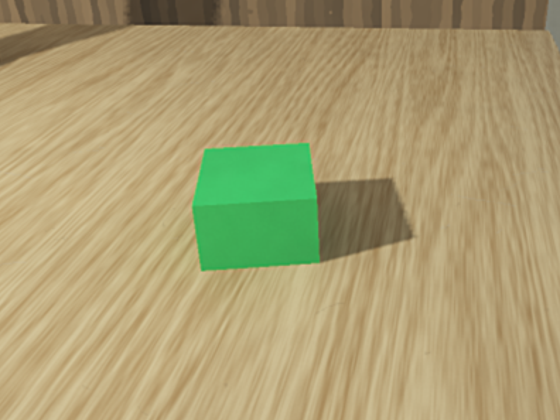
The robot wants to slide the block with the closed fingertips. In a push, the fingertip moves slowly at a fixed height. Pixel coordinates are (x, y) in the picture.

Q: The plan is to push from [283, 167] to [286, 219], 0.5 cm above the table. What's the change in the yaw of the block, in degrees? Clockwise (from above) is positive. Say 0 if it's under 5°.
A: 30
